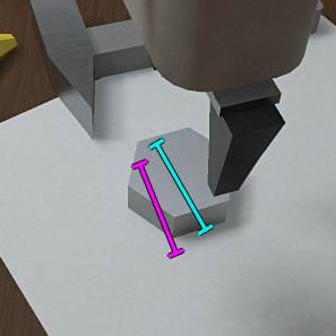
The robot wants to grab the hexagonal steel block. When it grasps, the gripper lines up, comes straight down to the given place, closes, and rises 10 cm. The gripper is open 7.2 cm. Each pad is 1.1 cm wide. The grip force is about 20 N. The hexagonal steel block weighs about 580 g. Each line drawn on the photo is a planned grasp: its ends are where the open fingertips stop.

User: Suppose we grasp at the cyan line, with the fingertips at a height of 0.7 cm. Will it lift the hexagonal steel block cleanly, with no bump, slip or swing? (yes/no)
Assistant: yes
